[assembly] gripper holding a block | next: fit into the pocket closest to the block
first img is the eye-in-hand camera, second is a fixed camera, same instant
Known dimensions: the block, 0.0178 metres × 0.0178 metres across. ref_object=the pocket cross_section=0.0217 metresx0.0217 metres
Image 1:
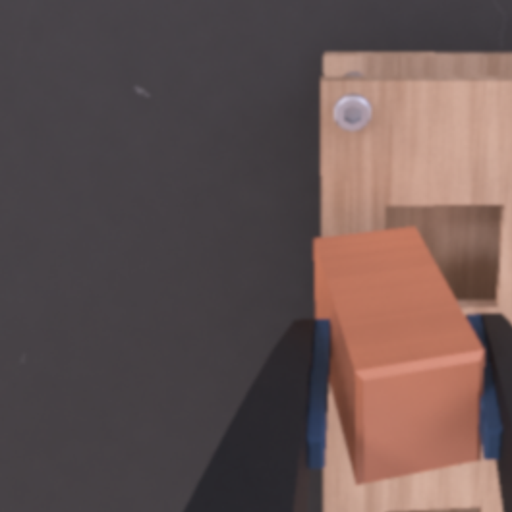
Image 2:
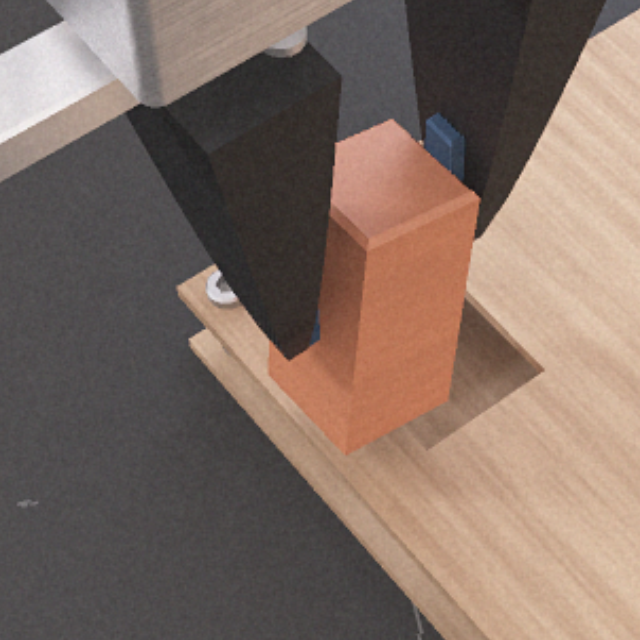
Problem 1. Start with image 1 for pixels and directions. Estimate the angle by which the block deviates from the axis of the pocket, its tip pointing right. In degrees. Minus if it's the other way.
-11

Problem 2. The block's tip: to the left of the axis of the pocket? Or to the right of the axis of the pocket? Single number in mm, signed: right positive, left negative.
-14.4

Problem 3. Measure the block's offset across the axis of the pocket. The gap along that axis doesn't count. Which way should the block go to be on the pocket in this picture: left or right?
right

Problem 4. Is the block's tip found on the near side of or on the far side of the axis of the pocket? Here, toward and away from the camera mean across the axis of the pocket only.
Near side

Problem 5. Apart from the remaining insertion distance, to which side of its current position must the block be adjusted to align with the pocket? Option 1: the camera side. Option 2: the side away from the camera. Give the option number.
2

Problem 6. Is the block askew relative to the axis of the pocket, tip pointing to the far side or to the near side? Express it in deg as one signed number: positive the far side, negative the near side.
2
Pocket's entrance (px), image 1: (443,257)
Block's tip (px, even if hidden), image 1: (364,275)
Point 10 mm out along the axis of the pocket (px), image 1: (447,288)
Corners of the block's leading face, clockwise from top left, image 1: (318,240), (408,229), (408,309), (320,322)
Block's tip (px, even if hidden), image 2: (357,392)
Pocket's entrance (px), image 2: (440,360)
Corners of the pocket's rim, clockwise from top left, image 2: (335,351), (452,276), (545,370), (426,450)
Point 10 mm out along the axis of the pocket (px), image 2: (438,320)
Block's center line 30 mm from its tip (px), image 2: (374,234)
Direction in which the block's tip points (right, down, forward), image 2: [-0.15, 0.68, 0.71]
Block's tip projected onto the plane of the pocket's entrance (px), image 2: (359,413)
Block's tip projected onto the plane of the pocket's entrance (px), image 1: (364,259)

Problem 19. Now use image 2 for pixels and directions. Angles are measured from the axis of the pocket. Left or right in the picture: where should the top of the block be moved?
Left

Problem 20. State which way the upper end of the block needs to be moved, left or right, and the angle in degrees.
Left, 8 degrees
